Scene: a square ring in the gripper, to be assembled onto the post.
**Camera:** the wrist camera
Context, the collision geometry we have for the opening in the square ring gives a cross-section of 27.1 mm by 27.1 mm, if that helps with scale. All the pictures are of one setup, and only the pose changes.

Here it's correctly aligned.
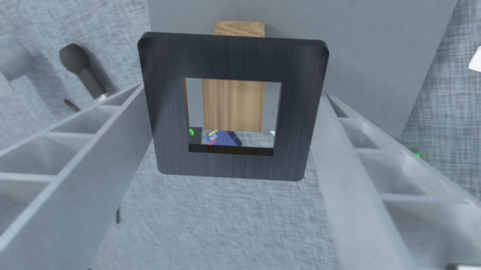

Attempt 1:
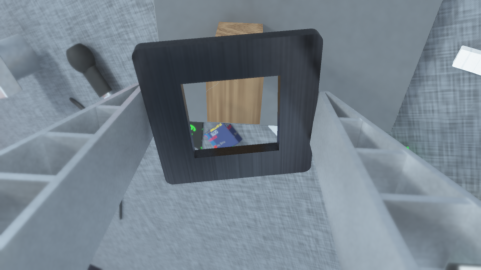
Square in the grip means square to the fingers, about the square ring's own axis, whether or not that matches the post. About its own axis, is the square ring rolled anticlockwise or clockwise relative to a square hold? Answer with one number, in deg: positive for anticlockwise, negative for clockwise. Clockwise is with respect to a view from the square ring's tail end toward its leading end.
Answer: 5
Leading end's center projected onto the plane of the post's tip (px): [235, 89]
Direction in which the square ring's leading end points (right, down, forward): [-0.08, -0.62, 0.78]
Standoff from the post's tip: 13 mm

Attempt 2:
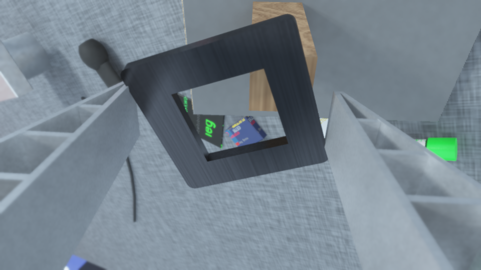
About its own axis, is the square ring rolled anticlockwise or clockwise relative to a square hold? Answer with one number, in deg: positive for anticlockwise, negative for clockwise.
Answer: 20
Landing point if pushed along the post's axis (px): [234, 104]
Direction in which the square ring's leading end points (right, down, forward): [0.04, -0.63, 0.78]
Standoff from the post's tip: 4 mm

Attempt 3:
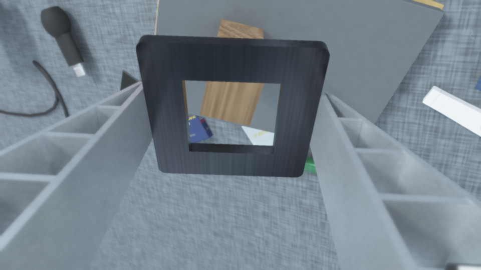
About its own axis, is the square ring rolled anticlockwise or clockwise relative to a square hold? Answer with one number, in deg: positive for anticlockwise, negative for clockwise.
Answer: 0
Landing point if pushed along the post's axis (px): [235, 85]
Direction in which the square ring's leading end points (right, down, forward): [0.02, -0.67, 0.74]
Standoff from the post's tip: 16 mm

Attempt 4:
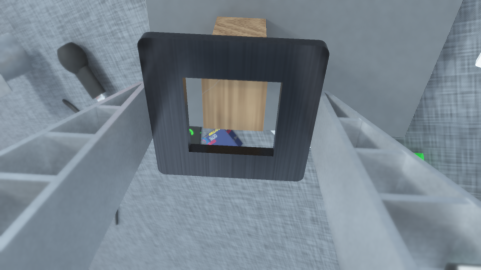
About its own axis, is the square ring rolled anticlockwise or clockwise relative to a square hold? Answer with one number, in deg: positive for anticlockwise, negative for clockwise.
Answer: 0
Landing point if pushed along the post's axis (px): [232, 111]
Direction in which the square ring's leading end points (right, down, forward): [0.04, -0.63, 0.78]
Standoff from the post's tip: 0 mm
